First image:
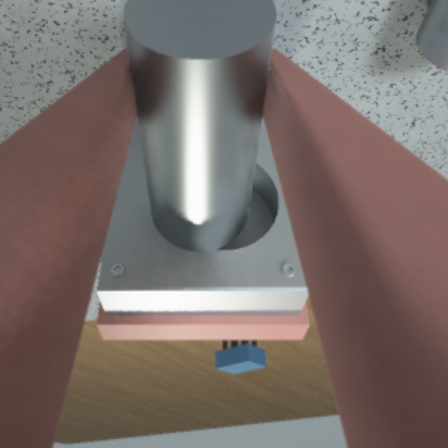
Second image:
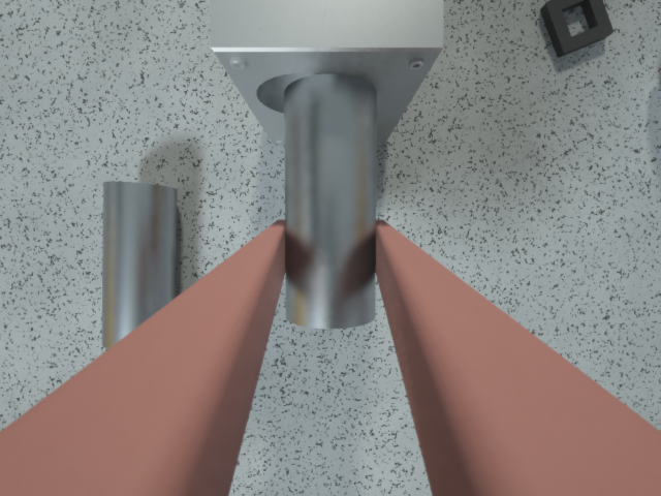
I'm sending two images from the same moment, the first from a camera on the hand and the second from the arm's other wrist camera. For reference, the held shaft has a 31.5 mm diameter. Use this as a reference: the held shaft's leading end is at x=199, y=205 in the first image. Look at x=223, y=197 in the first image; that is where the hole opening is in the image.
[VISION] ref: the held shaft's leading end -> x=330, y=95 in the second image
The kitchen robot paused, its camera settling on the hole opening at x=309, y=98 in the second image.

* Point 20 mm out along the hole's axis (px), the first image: x=225, y=161
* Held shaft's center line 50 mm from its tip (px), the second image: x=330, y=242
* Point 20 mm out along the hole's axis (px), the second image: x=309, y=155
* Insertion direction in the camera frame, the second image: [0.00, -1.00, -0.04]
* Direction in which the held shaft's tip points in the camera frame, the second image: [0.00, -1.00, -0.06]
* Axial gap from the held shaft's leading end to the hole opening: 0.4 mm
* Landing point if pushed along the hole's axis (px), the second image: x=330, y=94
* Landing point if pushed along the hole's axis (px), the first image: x=199, y=205
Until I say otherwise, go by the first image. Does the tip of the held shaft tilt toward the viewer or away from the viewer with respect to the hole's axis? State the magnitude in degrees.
Toward, 1 degree
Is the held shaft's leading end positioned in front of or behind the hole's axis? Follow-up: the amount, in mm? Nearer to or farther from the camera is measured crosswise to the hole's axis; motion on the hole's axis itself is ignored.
In front, 3.4 mm
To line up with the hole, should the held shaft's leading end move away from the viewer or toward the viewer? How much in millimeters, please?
Away, 3.4 mm
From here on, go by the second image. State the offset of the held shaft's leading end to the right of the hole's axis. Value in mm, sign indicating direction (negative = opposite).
7.5
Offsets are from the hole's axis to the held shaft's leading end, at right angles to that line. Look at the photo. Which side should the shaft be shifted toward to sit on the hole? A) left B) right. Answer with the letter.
A
